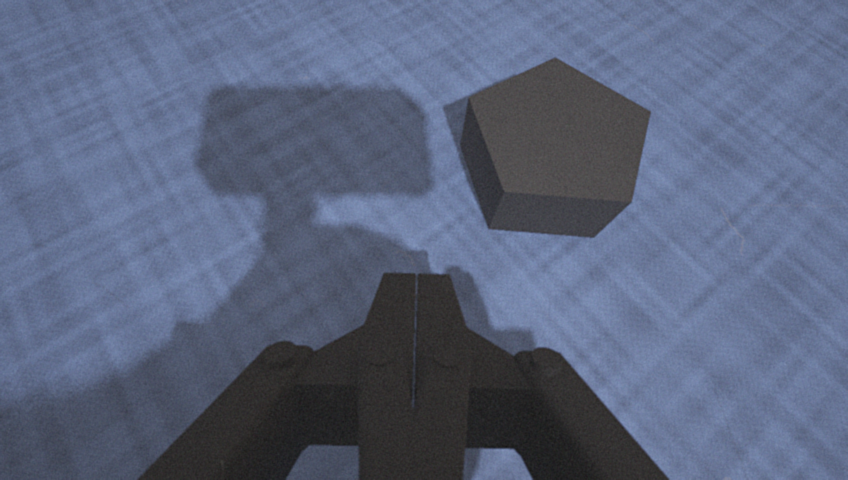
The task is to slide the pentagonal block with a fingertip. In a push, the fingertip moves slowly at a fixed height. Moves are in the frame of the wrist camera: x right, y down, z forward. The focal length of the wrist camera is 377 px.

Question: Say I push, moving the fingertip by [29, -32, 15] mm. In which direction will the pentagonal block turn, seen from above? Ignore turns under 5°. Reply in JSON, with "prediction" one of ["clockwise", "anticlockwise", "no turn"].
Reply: {"prediction": "no turn"}

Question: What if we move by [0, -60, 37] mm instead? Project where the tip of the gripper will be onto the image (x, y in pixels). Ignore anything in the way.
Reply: [418, 98]

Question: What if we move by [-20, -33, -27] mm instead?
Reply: [288, 119]

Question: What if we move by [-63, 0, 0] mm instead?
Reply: [144, 299]

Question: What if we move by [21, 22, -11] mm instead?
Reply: [521, 415]
